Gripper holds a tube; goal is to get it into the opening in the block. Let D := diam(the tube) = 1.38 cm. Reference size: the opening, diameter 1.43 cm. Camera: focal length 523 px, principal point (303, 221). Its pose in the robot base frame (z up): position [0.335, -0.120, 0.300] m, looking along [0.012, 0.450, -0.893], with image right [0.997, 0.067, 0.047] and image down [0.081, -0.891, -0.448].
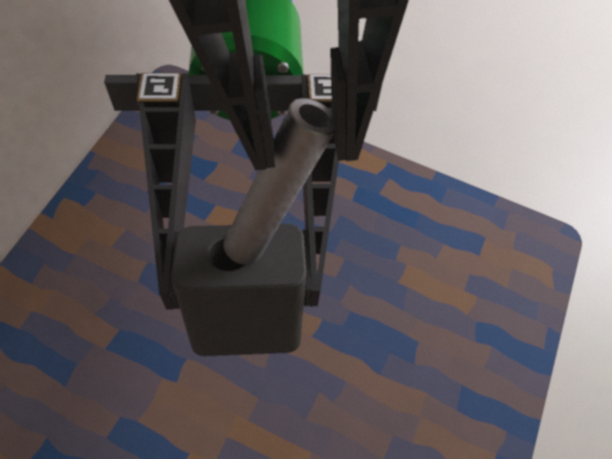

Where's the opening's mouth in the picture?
(229, 252)
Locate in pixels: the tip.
(242, 247)
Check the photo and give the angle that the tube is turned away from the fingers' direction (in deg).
26.3
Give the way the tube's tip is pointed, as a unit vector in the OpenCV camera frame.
[-0.39, 0.60, 0.70]
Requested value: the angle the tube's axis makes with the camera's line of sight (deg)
39.6
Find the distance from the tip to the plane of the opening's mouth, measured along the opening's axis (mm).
2.6
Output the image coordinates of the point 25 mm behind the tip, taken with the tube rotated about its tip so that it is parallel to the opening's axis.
(238, 199)
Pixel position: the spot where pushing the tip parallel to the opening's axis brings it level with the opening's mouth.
(243, 252)
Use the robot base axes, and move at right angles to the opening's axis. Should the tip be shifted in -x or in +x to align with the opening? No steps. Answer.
-x
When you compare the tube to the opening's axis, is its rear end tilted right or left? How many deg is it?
20.4 degrees right
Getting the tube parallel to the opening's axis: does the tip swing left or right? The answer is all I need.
right
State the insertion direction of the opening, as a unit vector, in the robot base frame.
[0.02, -0.21, -0.98]
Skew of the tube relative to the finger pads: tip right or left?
left
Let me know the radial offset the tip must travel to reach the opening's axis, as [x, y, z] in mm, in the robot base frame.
[-4.8, -0.8, 0.1]
